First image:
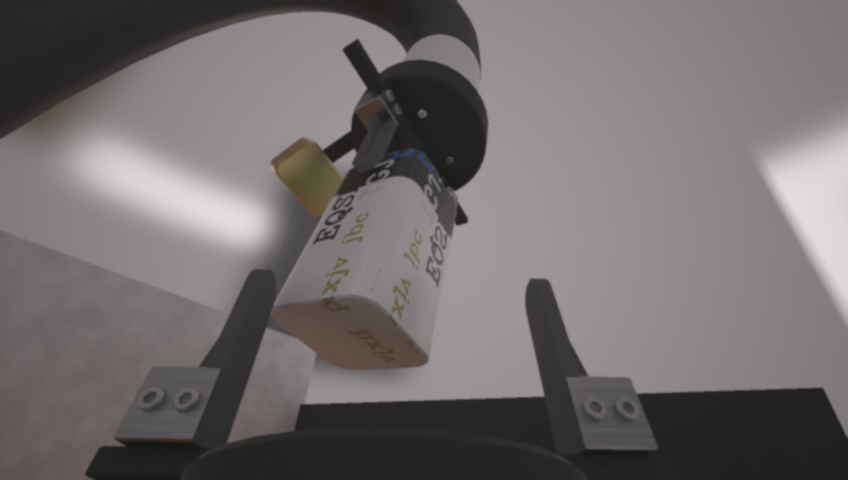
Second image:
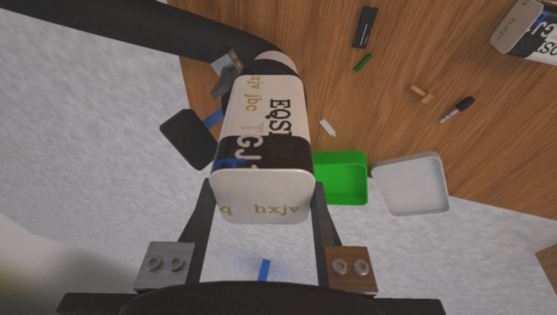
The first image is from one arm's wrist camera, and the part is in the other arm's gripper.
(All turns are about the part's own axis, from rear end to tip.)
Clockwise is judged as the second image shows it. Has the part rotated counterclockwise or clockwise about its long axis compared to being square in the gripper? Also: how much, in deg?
3° counterclockwise
